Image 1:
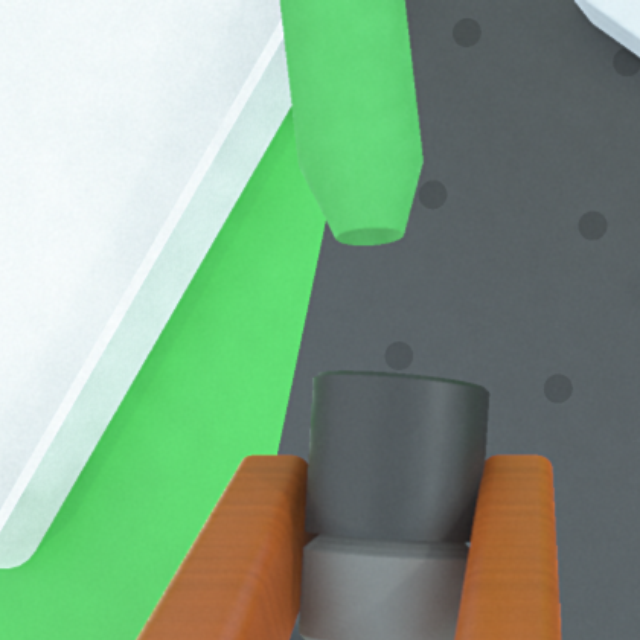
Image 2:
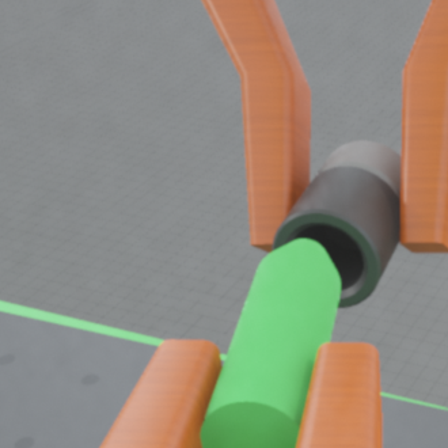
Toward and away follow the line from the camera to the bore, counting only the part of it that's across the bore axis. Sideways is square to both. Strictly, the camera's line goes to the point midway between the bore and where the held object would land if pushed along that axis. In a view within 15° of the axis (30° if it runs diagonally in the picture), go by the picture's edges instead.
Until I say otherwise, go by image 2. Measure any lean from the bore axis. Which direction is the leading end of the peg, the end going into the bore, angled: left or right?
left
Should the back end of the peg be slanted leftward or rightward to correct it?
It should be slanted leftward.
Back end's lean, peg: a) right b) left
a
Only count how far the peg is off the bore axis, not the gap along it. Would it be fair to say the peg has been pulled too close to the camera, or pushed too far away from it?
pulled
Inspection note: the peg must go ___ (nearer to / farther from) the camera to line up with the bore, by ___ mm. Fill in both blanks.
Farther from, 6.7 mm
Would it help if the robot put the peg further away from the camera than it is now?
Yes
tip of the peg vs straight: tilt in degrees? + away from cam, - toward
+6°
